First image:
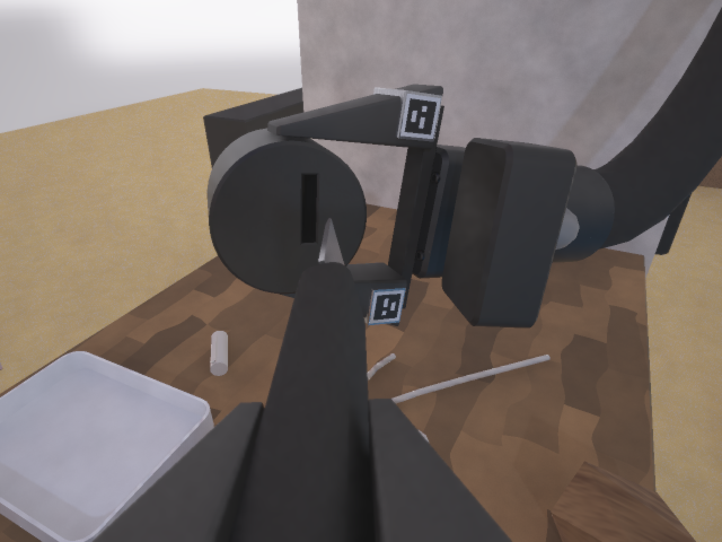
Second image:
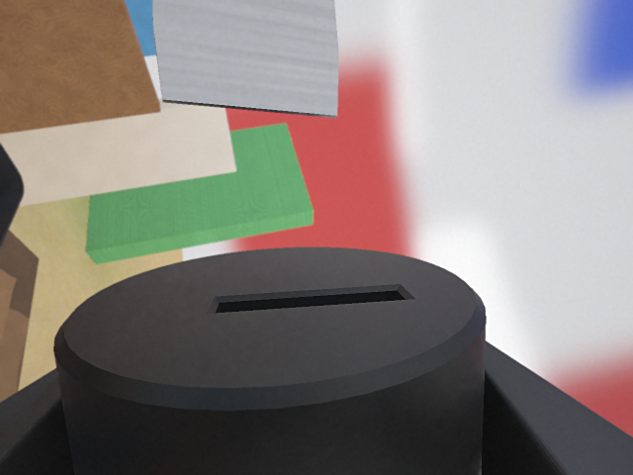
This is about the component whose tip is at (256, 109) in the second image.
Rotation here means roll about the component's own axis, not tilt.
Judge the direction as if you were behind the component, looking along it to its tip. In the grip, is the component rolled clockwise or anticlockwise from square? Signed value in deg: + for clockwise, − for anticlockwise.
-13
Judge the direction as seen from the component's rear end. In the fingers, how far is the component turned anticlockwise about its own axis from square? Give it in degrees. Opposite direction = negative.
+13
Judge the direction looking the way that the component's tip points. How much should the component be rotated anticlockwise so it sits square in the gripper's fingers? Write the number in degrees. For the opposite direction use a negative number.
-13
